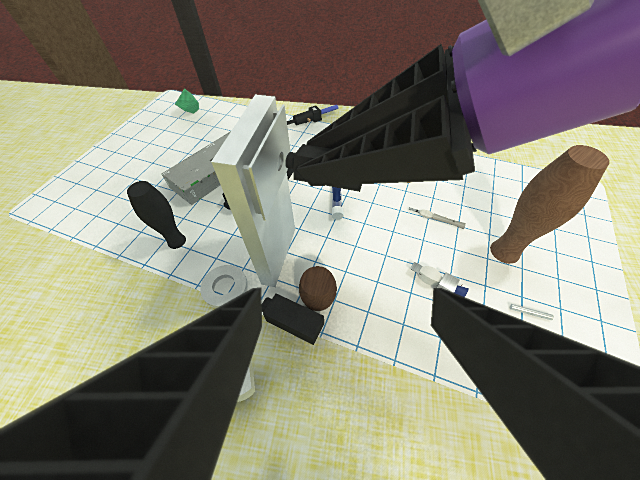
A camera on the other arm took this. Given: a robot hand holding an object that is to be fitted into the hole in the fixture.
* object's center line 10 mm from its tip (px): (302, 162)
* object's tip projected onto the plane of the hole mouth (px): (280, 158)
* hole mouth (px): (280, 161)
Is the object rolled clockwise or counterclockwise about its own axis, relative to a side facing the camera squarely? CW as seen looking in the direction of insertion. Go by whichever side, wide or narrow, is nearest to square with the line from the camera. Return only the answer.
counterclockwise
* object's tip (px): (288, 159)
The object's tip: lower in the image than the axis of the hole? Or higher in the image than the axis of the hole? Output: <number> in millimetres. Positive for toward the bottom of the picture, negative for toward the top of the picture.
-1.7
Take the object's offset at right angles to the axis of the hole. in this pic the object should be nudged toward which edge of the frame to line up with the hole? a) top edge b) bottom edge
b
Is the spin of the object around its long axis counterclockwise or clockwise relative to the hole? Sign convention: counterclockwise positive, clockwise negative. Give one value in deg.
-17
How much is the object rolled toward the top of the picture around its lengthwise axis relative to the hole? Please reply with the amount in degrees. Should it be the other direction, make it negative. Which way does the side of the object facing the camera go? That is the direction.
+17
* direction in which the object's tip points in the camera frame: [-0.97, -0.20, 0.13]
